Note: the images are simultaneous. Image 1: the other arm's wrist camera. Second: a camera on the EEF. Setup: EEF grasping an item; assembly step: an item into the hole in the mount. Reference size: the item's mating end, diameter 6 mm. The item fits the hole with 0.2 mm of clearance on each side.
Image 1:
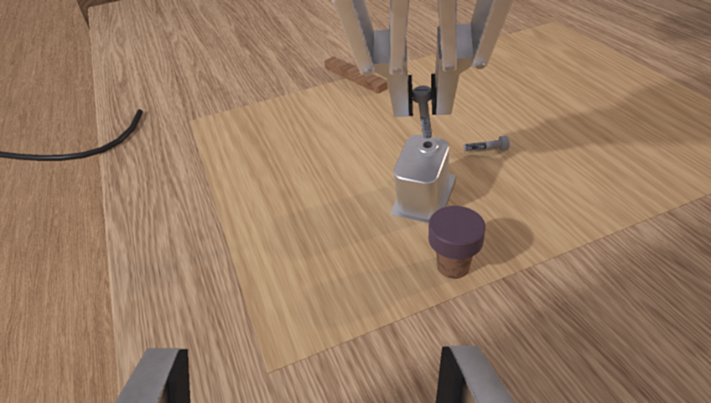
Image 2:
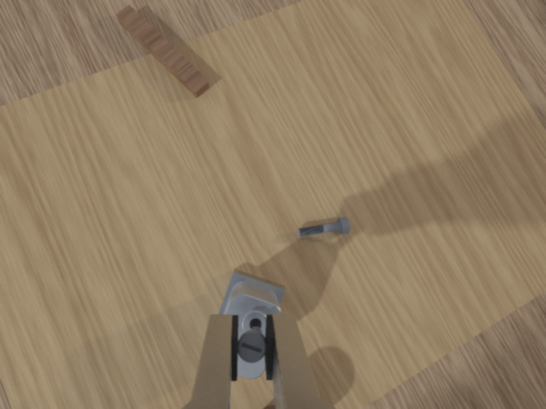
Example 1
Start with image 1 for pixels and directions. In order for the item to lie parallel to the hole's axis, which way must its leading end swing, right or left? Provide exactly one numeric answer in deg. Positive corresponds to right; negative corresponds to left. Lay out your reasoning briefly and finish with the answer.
Leading end at (427, 136)
30 mm back along its center line: (422, 95)
If it were straight, that would be at (425, 99)
The difference has a component of 3.6 px left
At about 1.72 px/mm, that's 3.6 / 1.72 = 2.1 mm
Its tail end leans asin(2.1 / 30) = 4° that way, so its leading end points right
Final answer: -4

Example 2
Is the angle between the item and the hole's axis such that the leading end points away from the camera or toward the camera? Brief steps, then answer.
Leading end at (427, 136)
30 mm back along its center line: (422, 95)
If it were straight, that would be at (425, 99)
The difference has a component of 5.0 px away from the camera
At about 1.12 px/mm, that's 5.0 / 1.12 = 4.5 mm
Its tail end leans asin(4.5 / 30) = 9° that way, so its leading end points toward the camera
Final answer: toward

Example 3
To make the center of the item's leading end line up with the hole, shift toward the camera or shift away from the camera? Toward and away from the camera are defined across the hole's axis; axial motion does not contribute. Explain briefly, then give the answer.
Image 1: leading end at (427, 136), hole at (427, 144)
Image 2: leading end at (256, 332), hole at (255, 324)
Let g be the gap along the axis, d the offset away from image 1's camera, and s the offset to the right in image 1
s ≈ 0.1 mm
In image 1 it looks 5.4 mm out along the axis: 0.7 g + 0.72 d = 5.4
In image 2 it looks 3.7 mm out along the axis: 0.29 g - 0.96 d + 0.08 s = 3.7
Solving: g = 8.9 mm, d = -1.2 mm
Final answer: away

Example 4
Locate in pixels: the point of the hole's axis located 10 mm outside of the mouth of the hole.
(427, 133)

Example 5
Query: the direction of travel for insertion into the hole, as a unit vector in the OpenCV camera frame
[0.15, 0.63, 0.77]

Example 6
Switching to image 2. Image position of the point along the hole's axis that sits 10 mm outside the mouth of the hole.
(255, 330)

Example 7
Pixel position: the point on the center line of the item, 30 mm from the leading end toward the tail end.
(252, 345)

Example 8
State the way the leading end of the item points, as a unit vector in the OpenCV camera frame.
[0.00, 0.19, 0.98]

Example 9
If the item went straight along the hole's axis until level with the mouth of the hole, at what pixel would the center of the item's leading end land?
(255, 327)

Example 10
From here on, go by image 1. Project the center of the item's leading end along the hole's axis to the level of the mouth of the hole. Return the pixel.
(427, 146)
